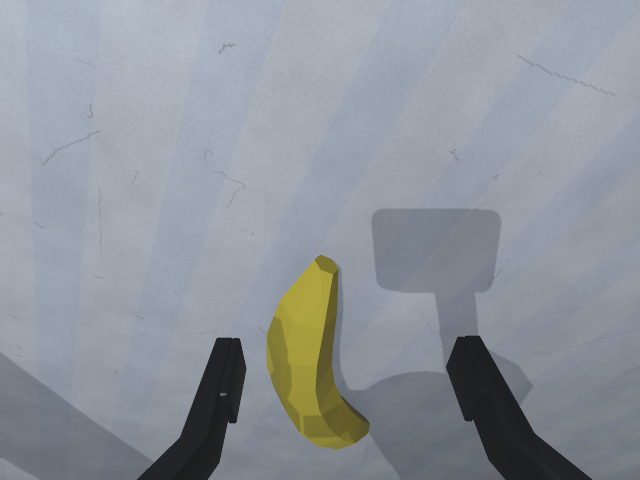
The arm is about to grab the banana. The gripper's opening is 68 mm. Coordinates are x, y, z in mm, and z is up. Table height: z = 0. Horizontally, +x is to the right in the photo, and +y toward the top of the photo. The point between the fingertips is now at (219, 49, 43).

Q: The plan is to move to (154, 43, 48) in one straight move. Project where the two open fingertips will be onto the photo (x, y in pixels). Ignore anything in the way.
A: (43, 380) and (253, 378)

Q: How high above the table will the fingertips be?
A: 48 mm

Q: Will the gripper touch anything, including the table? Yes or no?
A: No
